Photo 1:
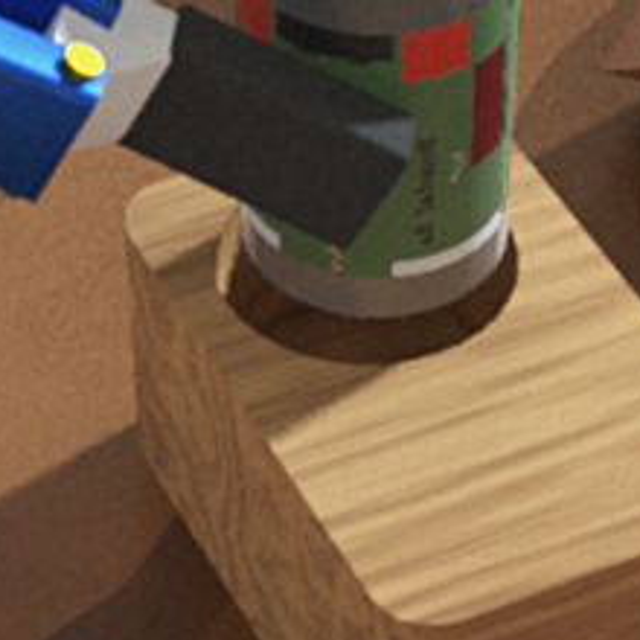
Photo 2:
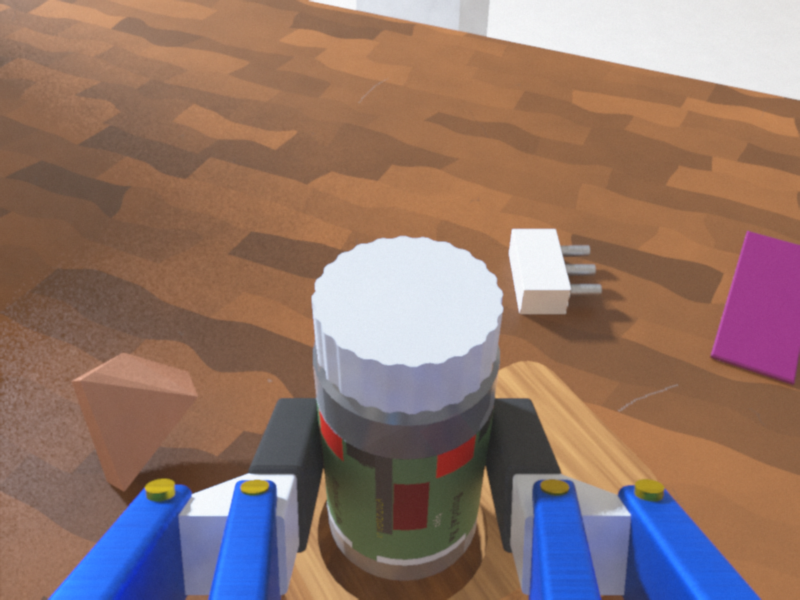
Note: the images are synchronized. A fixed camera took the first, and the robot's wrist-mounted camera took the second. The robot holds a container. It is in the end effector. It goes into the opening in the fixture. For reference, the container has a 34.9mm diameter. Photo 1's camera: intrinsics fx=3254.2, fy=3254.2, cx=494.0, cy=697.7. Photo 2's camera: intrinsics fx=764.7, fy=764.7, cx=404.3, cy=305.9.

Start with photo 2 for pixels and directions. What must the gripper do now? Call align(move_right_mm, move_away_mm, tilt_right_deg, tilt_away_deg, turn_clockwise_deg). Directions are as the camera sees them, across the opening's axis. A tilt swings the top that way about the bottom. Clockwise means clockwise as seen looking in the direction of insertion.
align(-0.1, -1.0, 0, 0, 0)
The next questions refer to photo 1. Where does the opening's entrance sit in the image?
(366, 259)
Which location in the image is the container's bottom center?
(374, 237)
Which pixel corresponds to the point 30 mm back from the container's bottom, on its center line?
(376, 57)
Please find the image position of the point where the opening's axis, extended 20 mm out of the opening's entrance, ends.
(367, 142)
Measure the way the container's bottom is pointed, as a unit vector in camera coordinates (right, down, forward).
[-0.04, 0.65, 0.76]
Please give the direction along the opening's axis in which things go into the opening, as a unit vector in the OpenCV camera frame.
[-0.04, 0.65, 0.76]
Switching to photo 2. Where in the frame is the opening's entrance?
(402, 527)
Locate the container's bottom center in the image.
(403, 515)
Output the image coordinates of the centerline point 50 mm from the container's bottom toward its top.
(406, 375)
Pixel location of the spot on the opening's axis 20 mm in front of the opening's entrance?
(403, 480)
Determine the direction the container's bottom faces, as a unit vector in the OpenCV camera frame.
[-0.01, 0.73, 0.69]
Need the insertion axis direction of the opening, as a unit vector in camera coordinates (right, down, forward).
[-0.01, 0.73, 0.69]
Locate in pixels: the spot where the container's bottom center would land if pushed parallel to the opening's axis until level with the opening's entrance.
(403, 523)
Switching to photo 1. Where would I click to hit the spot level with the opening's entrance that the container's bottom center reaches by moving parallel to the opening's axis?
(374, 260)
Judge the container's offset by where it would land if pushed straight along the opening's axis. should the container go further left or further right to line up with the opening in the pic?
further left
